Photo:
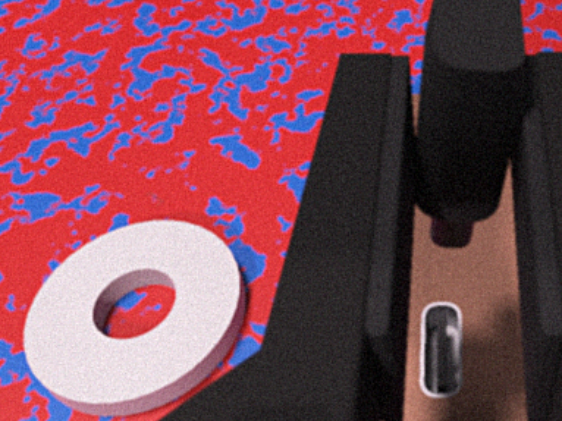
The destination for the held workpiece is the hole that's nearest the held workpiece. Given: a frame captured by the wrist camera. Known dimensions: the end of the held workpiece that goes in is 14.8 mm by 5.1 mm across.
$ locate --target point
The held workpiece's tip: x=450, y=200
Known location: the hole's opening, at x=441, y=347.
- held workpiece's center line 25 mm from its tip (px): x=475, y=43
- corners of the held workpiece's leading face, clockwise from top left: x=432, y=155, x=470, y=157, x=471, y=251, x=428, y=248
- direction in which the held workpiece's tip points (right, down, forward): [-0.10, 0.69, 0.71]
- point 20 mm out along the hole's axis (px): x=437, y=276
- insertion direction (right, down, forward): [0.01, 0.70, 0.71]
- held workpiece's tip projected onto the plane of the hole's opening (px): x=454, y=338
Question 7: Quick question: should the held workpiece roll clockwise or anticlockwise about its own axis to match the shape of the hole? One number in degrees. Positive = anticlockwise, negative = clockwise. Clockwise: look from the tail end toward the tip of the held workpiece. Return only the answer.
+0.8
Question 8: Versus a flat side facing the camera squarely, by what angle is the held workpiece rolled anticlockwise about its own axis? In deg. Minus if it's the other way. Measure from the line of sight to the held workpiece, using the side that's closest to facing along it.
+6.3
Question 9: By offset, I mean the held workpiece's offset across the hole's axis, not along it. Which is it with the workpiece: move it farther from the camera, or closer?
Move it closer to the camera, 1 mm.
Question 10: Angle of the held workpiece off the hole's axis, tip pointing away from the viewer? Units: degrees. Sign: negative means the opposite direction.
+0.5
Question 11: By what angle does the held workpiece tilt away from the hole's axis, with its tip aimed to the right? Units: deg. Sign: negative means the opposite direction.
-6.4
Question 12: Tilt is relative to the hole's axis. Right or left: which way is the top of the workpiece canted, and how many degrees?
Right, 6.4 degrees
